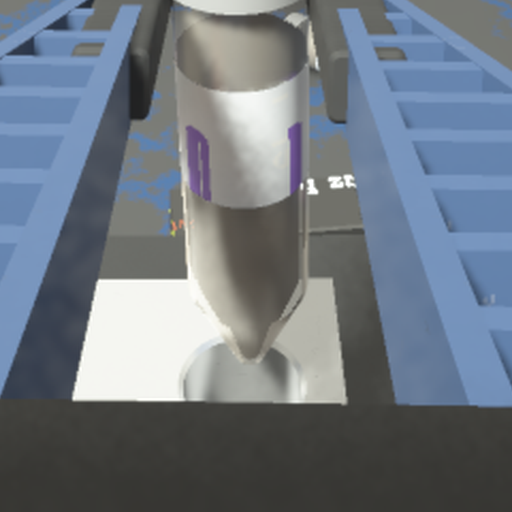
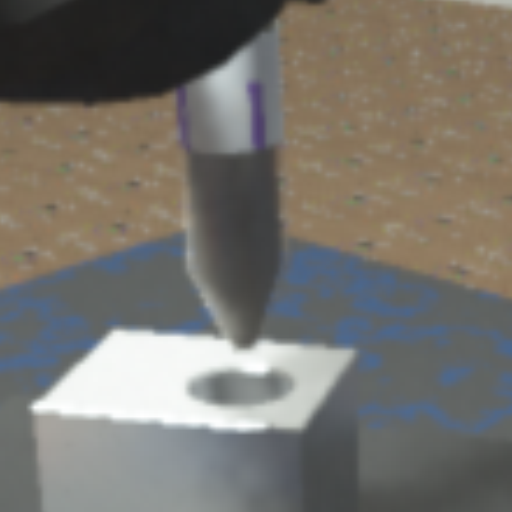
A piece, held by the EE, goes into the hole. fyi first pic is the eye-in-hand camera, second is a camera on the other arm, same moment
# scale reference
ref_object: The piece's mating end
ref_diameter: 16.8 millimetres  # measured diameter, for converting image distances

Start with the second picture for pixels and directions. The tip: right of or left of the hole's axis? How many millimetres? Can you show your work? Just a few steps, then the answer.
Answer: Tip at (245, 350), hole at (239, 385)
Gap along the axis ≈ 6.4 mm
Pushed straight in, it lands at (246, 385)
Its miss has a component of 6.7 px right
Scale that way ≈ 5.93 px/mm
Offset = 6.7 / 5.93 = 1.1 mm
Final answer: right, 1.1 mm
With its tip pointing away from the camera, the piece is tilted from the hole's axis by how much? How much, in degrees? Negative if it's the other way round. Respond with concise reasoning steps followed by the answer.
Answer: If it were straight, the piece would be seen about 69° from end-on
It's seen about 69° from end-on
Its tail end leans 69 - 69 = 0°
Final answer: 0
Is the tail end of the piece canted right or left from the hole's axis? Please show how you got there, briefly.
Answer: Tip at (245, 350)
30 mm back along its center line: (233, 177)
If it were straight, that would be at (240, 176)
The difference has a component of 7.1 px left
At about 6.23 px/mm, that's 7.1 / 6.23 = 1.1 mm
Its tail end leans asin(1.1 / 30) = 2° that way, so its tip points right
Final answer: left
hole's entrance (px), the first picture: (242, 384)
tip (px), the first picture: (250, 352)
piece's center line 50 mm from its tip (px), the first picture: (242, 78)
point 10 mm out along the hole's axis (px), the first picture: (242, 336)
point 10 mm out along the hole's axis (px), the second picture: (237, 329)
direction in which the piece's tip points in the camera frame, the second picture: [0.01, 0.87, 0.49]
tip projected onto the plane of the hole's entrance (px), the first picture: (249, 382)
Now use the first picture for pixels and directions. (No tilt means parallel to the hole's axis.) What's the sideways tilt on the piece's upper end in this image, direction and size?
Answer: Left, 2°
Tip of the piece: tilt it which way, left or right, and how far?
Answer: 2° to the left
